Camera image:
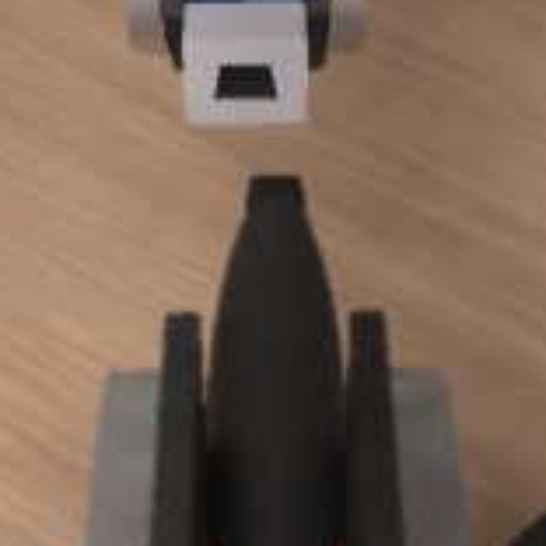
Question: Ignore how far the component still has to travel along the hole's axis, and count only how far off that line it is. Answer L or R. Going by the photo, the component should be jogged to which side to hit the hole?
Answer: L

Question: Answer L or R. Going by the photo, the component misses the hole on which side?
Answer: R

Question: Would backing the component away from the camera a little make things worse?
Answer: No

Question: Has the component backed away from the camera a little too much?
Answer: No

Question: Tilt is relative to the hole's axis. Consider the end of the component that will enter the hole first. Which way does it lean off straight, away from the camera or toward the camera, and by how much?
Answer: Away from the camera, 3°
